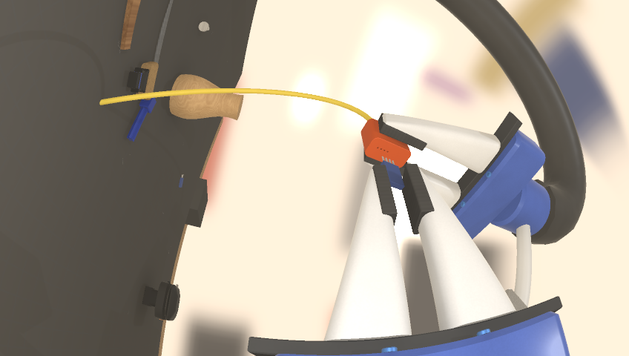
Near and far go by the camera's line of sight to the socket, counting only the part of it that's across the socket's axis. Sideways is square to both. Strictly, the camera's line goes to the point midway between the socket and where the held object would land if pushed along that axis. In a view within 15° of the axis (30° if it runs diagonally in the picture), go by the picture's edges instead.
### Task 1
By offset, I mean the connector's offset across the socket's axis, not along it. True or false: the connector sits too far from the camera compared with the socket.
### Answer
False

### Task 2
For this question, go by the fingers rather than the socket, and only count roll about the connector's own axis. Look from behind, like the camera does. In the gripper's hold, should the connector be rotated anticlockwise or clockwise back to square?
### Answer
It should be rotated anticlockwise by 28 degrees.

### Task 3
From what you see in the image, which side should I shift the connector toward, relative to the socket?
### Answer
The left

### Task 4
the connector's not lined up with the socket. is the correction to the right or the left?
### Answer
to the left

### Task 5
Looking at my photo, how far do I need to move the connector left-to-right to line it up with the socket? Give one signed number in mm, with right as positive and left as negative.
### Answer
-1 mm
